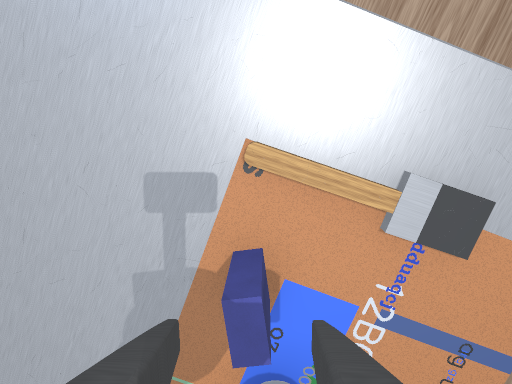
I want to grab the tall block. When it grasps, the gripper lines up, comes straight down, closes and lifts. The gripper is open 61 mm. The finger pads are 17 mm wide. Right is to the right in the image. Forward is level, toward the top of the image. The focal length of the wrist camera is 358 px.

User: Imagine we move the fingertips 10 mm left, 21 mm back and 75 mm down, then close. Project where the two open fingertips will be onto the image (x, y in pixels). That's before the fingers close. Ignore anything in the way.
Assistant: (192, 296) and (281, 297)

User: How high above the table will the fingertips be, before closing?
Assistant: 63 mm

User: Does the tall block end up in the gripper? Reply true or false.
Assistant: true
